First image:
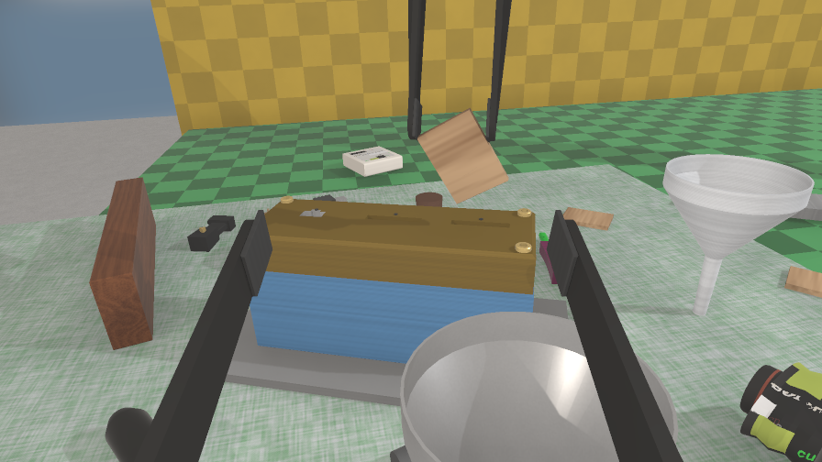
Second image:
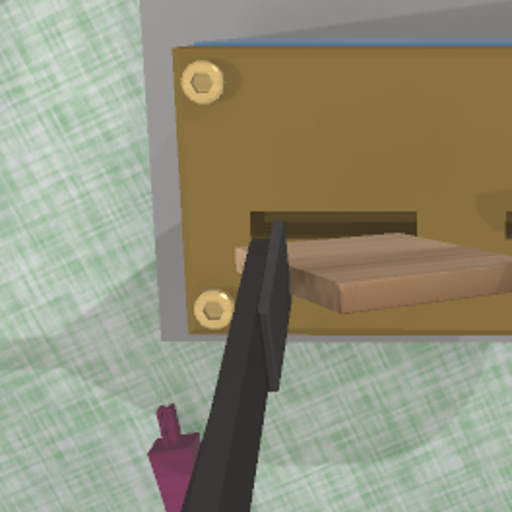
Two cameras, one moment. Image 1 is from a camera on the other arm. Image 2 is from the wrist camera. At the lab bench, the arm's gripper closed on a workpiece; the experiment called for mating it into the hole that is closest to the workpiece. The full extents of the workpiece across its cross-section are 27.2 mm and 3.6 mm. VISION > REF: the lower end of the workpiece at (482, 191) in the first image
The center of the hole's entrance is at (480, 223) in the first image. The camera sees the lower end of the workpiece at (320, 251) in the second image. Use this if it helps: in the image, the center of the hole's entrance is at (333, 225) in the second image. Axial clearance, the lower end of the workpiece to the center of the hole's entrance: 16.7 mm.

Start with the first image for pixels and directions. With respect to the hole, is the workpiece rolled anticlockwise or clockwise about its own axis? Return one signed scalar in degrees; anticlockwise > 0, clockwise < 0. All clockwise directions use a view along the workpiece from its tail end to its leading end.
0

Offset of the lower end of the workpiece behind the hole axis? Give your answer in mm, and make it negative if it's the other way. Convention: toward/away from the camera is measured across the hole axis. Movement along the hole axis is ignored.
1
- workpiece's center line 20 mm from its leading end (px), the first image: (461, 156)
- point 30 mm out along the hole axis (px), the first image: (481, 164)
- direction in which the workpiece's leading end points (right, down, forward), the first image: [0.52, 0.78, 0.35]
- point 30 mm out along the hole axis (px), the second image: (314, 268)
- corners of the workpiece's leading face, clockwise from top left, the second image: (234, 247), (398, 232), (398, 255), (236, 271)
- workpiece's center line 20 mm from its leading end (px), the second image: (378, 268)
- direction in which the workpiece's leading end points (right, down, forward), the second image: [-0.48, -0.12, 0.87]
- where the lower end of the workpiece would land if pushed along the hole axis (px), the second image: (330, 229)
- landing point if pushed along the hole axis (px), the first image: (481, 223)

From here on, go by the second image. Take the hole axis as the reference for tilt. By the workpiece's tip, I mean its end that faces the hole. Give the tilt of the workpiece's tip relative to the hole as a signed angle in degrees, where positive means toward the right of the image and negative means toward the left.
-29°

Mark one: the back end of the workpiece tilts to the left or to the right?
right
